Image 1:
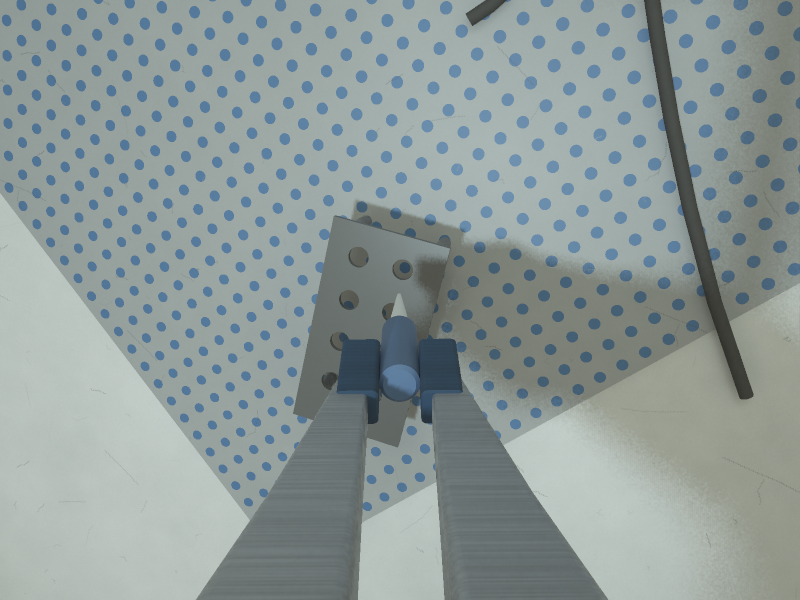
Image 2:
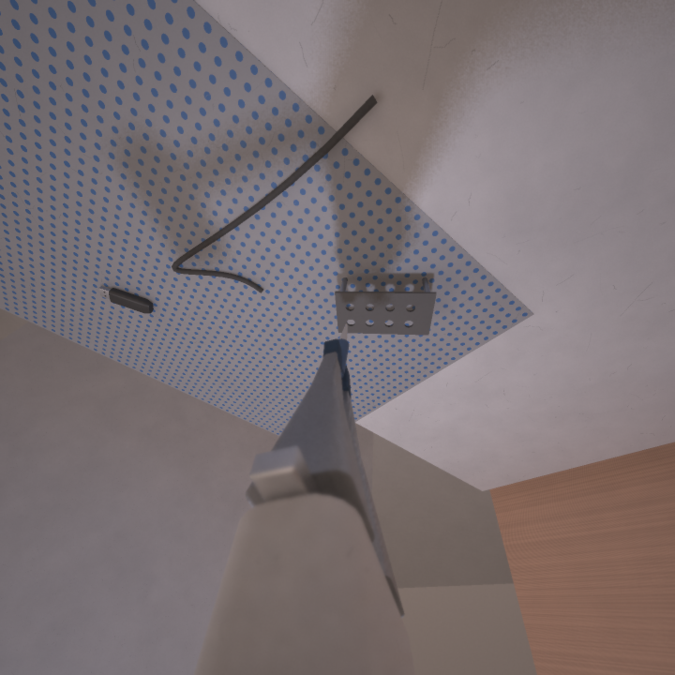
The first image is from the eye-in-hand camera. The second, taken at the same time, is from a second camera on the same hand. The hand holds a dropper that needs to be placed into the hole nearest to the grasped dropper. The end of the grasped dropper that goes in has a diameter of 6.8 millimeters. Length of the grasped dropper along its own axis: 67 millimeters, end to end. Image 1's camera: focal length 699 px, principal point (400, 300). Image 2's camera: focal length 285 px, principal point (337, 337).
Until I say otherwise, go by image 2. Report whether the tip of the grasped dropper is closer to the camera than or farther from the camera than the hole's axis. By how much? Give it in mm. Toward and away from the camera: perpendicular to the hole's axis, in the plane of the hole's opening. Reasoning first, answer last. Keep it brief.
Image 2: tip at (346, 324), hole at (350, 307)
Image 1: tip at (399, 295), hole at (402, 269)
Let g be the gap along the axis, d the offset away from image 2's camera, and s the offset to the right in image 2
s ≈ -0.8 mm
In image 2 it looks 13.7 mm out along the axis: 0.59 g + 0.81 d = 13.7
In image 1 it looks 4.9 mm across the axis (right is positive): -0.94 d + 0.33 s = 4.9
Solving: g = 30.8 mm, d = -5.5 mm
Final answer: 5.5 mm closer

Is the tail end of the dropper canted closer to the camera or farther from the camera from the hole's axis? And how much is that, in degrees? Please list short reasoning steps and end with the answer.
If it were straight, the dropper would be seen about 39° from end-on
It's seen about 26° from end-on
Its tail end leans 39 - 26 = 13° closer to the camera, so its tip points farther from the camera
Final answer: 13 deg closer

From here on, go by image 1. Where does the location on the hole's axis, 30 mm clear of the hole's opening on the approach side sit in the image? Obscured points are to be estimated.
(383, 289)

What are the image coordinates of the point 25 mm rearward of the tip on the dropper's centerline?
(399, 322)

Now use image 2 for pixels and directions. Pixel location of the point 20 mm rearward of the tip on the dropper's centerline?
(343, 336)

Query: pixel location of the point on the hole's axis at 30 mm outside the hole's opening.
(346, 329)

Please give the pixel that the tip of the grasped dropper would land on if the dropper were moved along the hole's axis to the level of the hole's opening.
(349, 302)

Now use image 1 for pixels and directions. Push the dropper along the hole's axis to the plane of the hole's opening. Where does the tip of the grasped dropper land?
(416, 274)

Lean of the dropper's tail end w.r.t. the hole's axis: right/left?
Right

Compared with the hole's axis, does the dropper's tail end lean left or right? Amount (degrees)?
12 deg right
